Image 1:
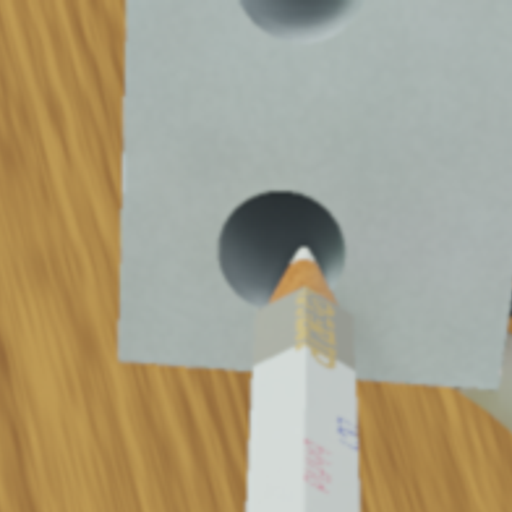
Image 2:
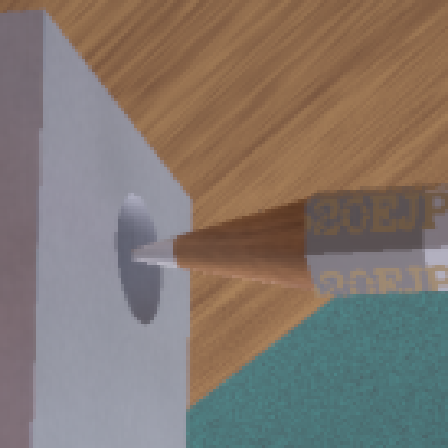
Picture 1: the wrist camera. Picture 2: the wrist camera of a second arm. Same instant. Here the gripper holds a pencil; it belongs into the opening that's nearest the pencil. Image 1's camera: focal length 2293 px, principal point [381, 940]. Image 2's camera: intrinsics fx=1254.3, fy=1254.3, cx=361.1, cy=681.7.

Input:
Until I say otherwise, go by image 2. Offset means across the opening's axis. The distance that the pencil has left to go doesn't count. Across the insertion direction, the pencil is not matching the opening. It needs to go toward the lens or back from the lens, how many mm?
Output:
Back from the lens, 1.8 mm.
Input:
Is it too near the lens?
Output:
Yes
